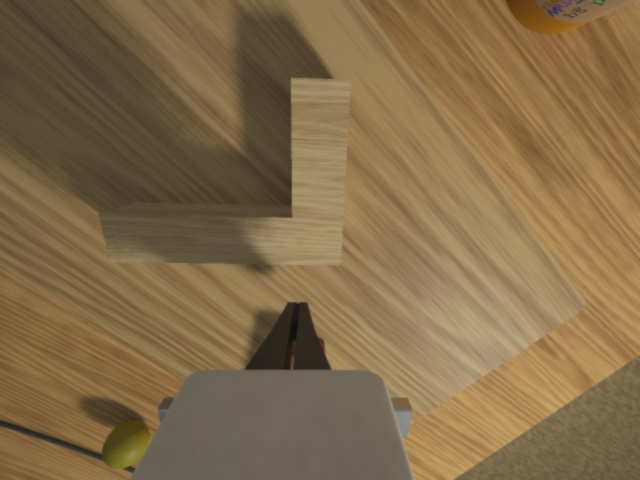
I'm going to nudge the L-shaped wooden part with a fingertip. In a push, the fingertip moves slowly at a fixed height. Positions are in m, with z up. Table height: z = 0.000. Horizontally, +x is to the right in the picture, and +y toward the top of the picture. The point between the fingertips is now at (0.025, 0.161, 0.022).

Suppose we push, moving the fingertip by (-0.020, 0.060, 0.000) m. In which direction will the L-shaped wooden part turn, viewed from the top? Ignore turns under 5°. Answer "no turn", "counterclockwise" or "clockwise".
no turn

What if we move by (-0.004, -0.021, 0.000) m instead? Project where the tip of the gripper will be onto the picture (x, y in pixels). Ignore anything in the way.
(293, 338)

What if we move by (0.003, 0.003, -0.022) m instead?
(303, 290)
